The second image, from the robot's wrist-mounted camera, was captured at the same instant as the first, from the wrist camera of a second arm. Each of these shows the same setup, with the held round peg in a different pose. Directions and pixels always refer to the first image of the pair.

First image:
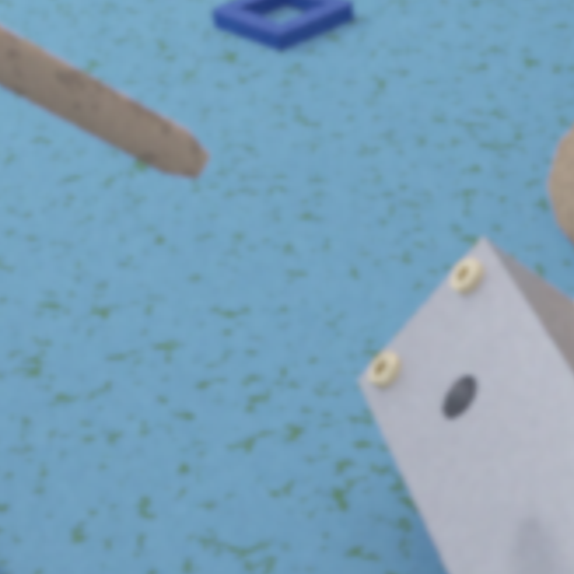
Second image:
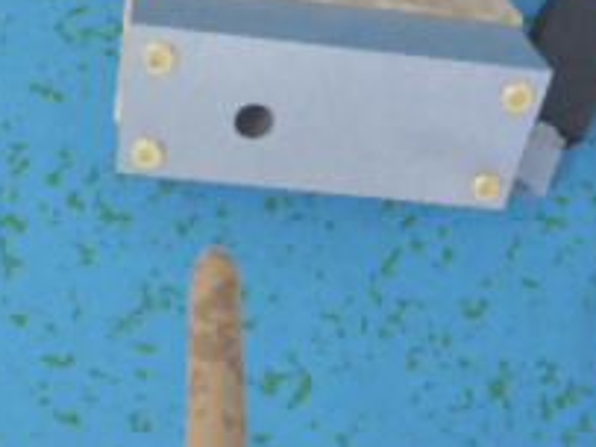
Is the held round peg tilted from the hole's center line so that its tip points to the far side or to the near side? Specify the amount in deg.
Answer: near side, 3 degrees
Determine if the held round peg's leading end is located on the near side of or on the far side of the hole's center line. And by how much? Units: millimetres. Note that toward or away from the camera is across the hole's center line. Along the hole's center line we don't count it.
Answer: far side, 8.6 mm
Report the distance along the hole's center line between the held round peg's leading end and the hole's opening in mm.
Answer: 50.3 mm

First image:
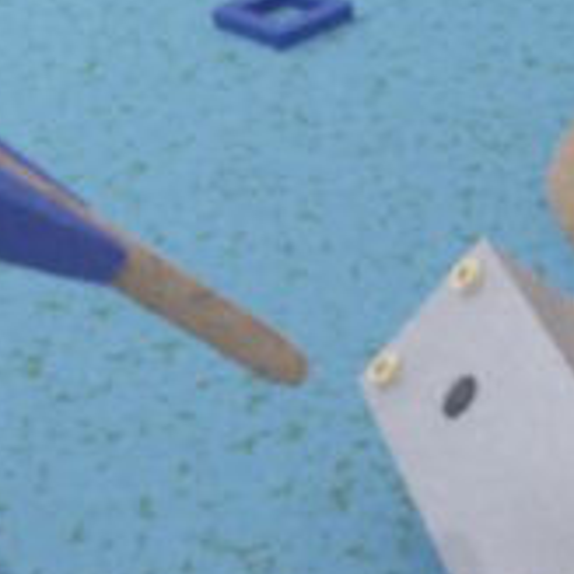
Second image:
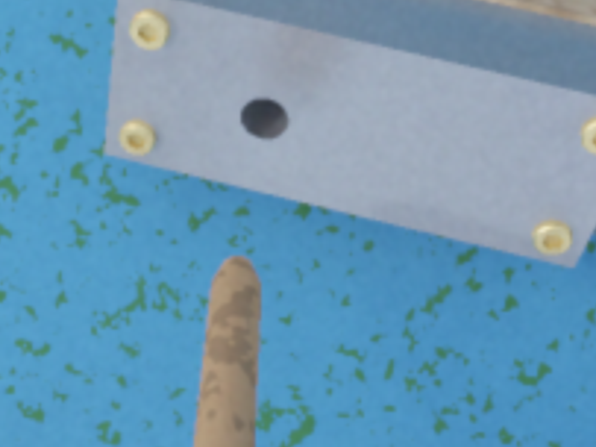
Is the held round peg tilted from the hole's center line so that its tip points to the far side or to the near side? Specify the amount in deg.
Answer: far side, 8 degrees
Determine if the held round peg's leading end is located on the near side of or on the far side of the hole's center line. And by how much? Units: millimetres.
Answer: far side, 1.1 mm
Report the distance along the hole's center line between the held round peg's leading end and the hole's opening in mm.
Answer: 24.1 mm

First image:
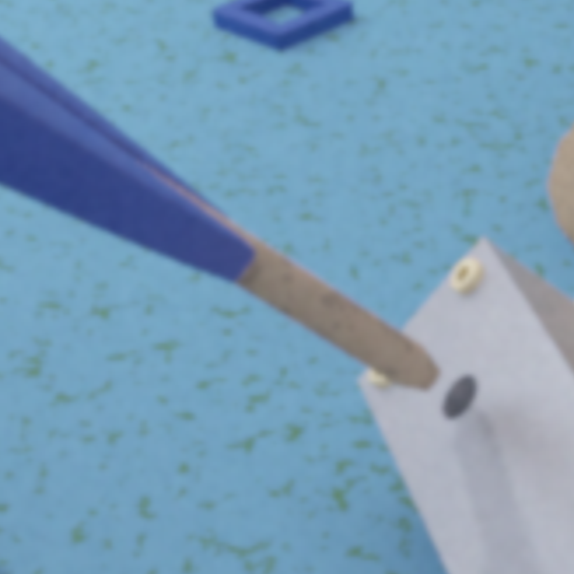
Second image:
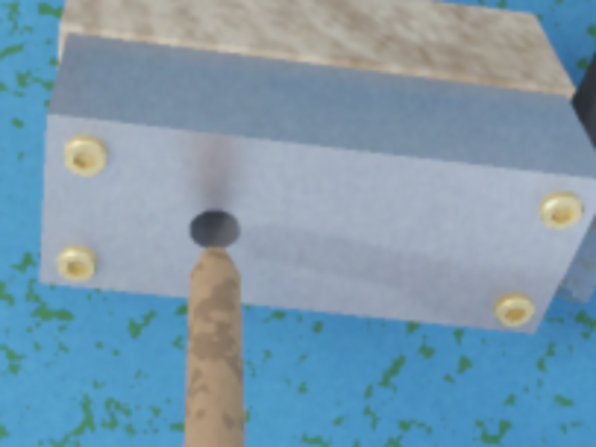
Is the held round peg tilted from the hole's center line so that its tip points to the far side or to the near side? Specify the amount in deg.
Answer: 0 degrees
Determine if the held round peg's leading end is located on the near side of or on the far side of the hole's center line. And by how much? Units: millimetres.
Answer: 0.0 mm
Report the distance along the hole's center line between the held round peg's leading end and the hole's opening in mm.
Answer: 6.1 mm
